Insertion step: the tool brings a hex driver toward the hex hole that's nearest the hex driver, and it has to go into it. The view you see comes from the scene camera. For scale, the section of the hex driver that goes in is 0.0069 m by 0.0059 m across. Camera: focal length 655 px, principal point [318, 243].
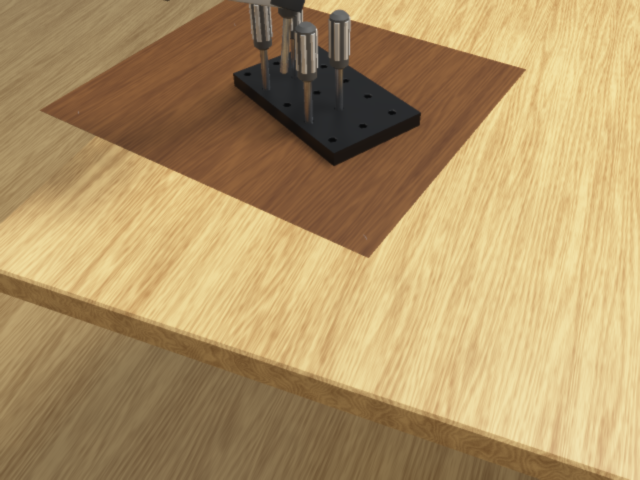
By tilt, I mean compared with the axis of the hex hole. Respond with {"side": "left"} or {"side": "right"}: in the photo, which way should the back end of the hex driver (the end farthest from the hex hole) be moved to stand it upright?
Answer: {"side": "left"}
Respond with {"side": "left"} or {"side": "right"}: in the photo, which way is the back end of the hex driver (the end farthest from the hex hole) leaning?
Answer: {"side": "right"}
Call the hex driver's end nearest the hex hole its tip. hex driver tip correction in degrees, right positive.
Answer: 7
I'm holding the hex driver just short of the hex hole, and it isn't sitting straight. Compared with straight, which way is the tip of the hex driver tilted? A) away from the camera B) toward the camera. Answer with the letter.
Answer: B
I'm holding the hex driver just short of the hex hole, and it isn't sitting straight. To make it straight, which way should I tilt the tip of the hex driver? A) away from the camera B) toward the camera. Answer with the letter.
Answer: A
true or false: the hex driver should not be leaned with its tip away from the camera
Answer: false
